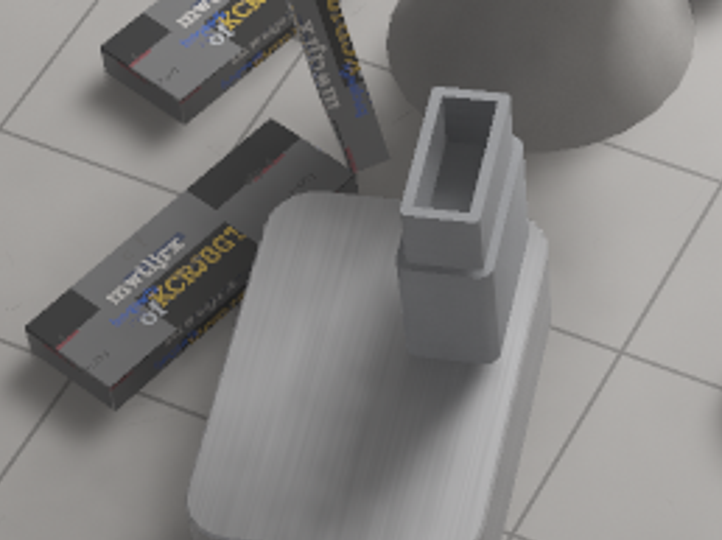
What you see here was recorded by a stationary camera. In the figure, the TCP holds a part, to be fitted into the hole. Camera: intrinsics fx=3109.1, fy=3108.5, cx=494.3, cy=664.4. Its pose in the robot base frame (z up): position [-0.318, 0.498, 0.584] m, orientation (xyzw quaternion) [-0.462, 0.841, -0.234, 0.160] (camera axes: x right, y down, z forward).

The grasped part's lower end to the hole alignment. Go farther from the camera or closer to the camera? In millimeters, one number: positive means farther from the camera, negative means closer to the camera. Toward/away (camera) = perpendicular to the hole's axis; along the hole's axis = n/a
-7.7

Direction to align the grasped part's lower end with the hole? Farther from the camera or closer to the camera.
Closer

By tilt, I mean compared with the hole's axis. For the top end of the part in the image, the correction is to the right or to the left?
right

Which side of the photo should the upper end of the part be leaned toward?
The right.

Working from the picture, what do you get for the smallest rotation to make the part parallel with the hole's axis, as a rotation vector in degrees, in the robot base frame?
[5, -10, 0]

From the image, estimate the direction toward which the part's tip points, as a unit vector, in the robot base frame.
[-0.17, -0.09, -0.98]

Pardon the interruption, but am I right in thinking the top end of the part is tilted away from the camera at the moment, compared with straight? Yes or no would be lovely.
Yes

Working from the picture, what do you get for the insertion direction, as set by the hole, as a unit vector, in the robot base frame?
[0.00, 0.00, -1.00]

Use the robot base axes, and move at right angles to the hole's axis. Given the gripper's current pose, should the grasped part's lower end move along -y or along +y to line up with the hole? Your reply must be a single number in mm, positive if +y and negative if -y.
-14.6

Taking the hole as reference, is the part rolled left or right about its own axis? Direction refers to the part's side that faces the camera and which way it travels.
Right

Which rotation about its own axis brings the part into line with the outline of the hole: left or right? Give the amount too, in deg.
28.2° left

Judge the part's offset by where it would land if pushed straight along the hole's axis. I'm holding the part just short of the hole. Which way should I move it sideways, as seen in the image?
Right.

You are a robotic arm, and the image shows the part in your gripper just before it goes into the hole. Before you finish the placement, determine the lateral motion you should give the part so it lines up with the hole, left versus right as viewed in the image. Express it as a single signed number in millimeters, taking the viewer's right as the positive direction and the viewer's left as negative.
+19.9 mm

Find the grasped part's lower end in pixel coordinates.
(354, 127)

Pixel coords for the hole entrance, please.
(455, 153)

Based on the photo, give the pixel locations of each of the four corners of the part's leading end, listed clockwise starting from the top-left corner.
(321, 96), (355, 83), (388, 160), (353, 173)

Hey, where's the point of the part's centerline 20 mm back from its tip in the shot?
(329, 53)

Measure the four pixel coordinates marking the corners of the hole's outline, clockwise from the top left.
(441, 95), (497, 101), (469, 213), (412, 206)

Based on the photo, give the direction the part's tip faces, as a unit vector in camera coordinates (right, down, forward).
[0.22, 0.61, 0.76]

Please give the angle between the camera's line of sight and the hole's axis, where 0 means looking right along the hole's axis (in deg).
42.3

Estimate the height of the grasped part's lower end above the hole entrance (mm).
2.6

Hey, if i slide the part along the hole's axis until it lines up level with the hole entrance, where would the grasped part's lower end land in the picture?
(355, 136)
